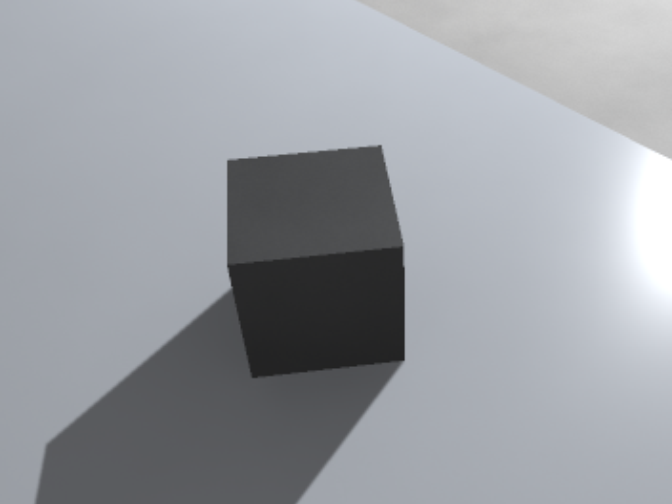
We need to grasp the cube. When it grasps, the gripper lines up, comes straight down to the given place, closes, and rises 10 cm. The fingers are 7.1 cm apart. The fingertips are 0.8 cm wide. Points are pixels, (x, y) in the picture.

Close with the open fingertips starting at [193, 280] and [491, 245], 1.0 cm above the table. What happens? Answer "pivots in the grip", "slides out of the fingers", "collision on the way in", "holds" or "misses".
holds
